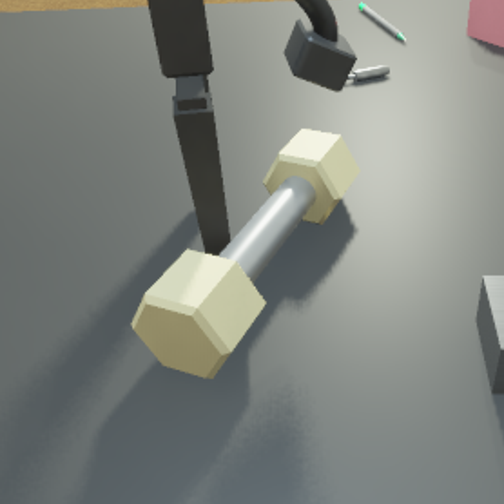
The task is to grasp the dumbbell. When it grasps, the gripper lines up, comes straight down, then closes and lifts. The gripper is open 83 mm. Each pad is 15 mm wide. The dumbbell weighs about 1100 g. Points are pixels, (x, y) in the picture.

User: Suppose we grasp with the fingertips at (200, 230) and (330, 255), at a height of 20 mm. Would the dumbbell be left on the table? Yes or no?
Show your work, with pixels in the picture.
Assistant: Way in: clear.
The fingers overlap it by 16 mm from their tips.
Width at the pads: 24 mm
Once gripped, the pads press on it head-on.
Weight: about 1100 g
Center of mass: (264, 235), 2 mm horizontally from the middle of where it's gripped
The pads can hold that.
Answer: No
